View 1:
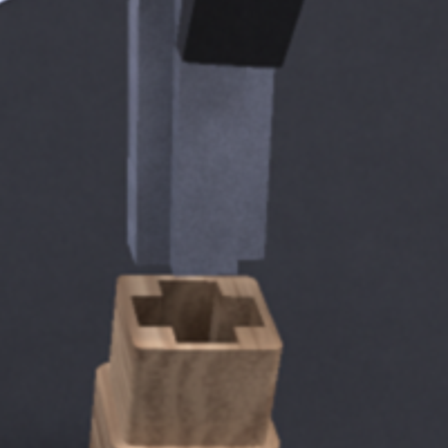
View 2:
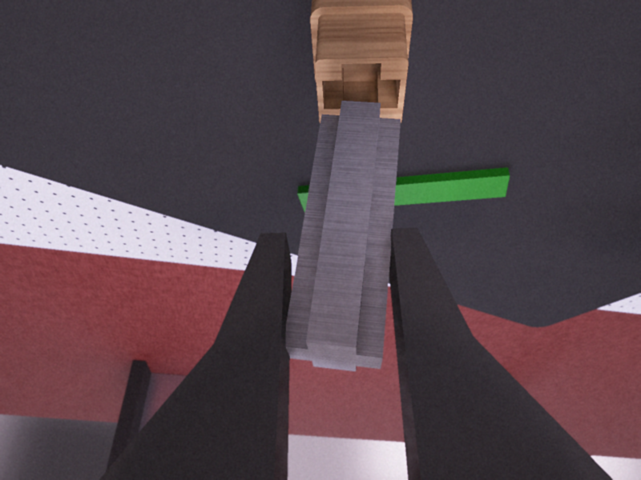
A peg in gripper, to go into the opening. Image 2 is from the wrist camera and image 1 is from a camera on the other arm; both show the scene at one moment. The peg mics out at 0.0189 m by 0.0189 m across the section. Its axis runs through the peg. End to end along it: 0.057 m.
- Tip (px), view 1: (194, 250)
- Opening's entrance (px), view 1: (197, 311)
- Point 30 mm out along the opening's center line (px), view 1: (220, 125)
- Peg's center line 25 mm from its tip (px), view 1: (199, 84)
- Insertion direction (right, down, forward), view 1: [-0.07, 0.83, 0.55]
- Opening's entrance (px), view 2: (360, 94)
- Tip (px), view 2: (360, 128)
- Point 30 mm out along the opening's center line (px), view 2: (361, 189)
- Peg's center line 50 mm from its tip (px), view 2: (337, 323)
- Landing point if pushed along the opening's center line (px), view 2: (360, 99)
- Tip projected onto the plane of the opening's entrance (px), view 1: (187, 310)

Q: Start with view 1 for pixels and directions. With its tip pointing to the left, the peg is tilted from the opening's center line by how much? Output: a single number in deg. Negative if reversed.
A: -5

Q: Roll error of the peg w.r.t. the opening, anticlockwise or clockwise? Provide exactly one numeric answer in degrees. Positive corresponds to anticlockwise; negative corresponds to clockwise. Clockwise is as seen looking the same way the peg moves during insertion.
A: 0

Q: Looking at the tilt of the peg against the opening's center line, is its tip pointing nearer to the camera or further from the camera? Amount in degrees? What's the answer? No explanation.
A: Nearer, 5 degrees

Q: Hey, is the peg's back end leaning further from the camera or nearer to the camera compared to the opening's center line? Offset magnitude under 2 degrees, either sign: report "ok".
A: Further

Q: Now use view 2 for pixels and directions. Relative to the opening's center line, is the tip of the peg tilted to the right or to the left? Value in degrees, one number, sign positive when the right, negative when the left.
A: +6

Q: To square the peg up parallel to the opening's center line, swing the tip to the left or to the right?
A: Left
